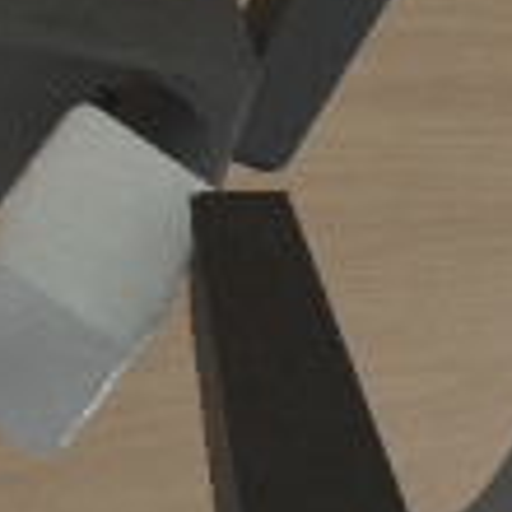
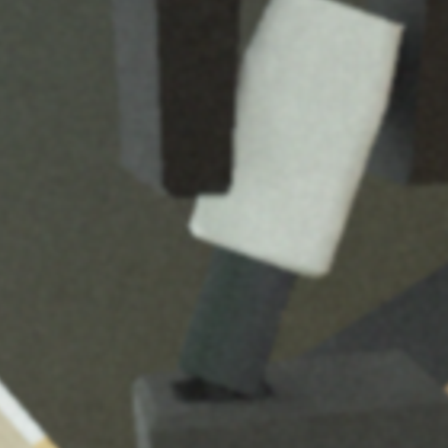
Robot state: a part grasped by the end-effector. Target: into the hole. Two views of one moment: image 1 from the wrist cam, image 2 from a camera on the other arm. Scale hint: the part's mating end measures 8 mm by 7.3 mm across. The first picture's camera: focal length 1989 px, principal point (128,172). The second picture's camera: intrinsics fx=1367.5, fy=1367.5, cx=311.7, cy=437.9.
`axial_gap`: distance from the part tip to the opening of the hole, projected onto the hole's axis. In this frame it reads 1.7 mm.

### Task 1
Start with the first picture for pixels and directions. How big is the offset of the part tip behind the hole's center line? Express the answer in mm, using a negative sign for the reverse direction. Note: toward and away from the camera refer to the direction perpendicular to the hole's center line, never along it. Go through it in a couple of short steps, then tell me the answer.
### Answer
The first picture: tip at (154,136), hole at (139,149)
The second picture: tip at (218,376), hole at (220,387)
Let g be the gap along the axis, d the offset away from the first picture's camera, and s the offset to the right in the first picture
s ≈ 1.3 mm
In the first picture it looks -0.7 mm out along the axis: 0.53 g + 0.85 d - 0.01 s = -0.7
In the second picture it looks 1.0 mm out along the axis: 0.96 g + 0.23 d - 0.15 s = 1.0
Solving: g = 1.7 mm, d = -1.9 mm
=> -1.9
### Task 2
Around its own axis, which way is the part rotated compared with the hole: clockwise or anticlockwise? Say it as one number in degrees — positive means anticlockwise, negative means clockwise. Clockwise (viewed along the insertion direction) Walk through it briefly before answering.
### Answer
Across its tip, its midline runs from (114,108) to (195,164)
Matched to the hole, that would run from (108,119) to (201,154)
So it's rolled about 16° clockwise
=> -16
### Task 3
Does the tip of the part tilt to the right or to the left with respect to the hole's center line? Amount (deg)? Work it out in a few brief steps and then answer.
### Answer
Tip at (154,136)
30 mm back along its center line: (32,332)
If it were straight, that would be at (208,390)
The difference has a component of 160.6 px to the left
At about 16.46 px/mm, that's 160.6 / 16.46 = 9.8 mm
Its rear end leans asin(9.8 / 30) = 19° that way, so its tip points to the right
=> right, 19 deg
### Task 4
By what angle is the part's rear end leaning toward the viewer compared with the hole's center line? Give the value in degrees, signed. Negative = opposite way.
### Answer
11
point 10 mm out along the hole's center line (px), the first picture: (154,223)
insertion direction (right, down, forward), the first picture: [-0.10, -0.53, 0.84]
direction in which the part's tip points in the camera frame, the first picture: [0.26, -0.41, 0.87]
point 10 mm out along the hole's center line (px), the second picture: (212,279)
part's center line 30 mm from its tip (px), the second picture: (329,46)
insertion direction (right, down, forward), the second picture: [0.04, 0.95, 0.32]
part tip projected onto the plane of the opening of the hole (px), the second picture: (219,394)
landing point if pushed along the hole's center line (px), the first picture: (152,125)
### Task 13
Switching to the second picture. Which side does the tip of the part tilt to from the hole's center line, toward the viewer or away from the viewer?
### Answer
toward
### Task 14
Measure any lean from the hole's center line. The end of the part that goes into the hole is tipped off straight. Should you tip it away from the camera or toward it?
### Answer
away
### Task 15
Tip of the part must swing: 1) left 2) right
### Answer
2
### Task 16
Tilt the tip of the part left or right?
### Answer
Right
